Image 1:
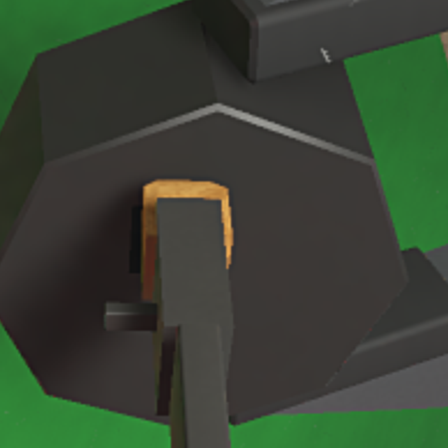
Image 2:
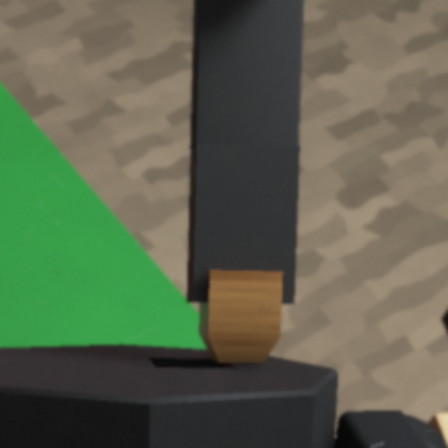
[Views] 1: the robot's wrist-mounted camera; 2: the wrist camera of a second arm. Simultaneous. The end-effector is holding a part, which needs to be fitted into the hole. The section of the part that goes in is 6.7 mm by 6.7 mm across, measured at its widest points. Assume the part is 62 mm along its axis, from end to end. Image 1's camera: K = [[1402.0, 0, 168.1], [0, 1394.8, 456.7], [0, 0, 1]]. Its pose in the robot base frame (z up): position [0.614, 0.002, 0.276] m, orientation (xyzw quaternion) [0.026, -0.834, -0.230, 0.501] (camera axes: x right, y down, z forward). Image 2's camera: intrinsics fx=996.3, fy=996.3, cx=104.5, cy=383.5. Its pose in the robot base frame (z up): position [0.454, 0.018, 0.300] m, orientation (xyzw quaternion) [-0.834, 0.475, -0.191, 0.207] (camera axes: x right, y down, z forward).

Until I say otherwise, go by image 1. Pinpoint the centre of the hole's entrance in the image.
[174, 239]
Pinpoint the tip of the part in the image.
[181, 201]
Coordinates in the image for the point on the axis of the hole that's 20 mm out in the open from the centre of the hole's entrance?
[201, 410]
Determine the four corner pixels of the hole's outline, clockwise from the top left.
[132, 205], [222, 204], [214, 272], [128, 273]
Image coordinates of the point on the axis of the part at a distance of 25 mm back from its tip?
[197, 422]
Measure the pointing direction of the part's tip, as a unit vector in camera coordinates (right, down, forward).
[-0.04, -0.76, 0.65]
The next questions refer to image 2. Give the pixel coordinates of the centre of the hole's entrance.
[190, 363]
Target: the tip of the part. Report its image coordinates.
[237, 361]
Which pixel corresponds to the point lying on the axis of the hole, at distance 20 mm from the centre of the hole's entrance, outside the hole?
[198, 149]
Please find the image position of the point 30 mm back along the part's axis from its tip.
[247, 40]
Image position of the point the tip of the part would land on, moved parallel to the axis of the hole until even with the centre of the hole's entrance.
[237, 364]
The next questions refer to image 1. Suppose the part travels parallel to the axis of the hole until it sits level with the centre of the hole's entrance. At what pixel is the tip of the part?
[181, 198]
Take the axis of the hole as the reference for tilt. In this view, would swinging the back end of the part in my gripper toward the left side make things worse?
Yes
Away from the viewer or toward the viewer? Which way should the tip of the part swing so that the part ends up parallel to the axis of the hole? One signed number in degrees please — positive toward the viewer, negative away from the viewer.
1
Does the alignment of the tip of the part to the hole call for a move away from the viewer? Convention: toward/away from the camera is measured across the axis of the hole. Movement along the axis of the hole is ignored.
Yes
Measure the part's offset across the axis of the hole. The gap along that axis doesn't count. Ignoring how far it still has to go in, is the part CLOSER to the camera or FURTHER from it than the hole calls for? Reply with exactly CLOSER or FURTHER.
CLOSER
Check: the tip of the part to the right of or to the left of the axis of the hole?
Right
